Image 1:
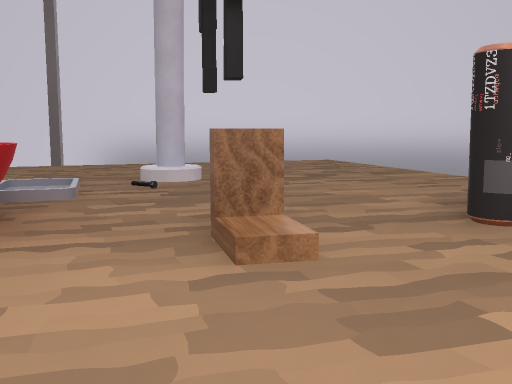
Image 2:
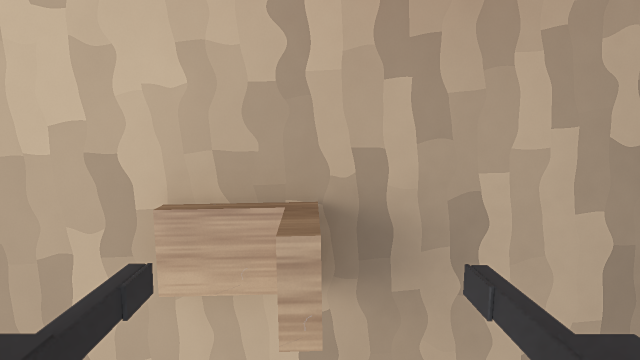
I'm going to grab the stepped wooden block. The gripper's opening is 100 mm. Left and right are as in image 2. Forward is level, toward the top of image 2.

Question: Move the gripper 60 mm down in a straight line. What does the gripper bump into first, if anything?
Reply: Nothing
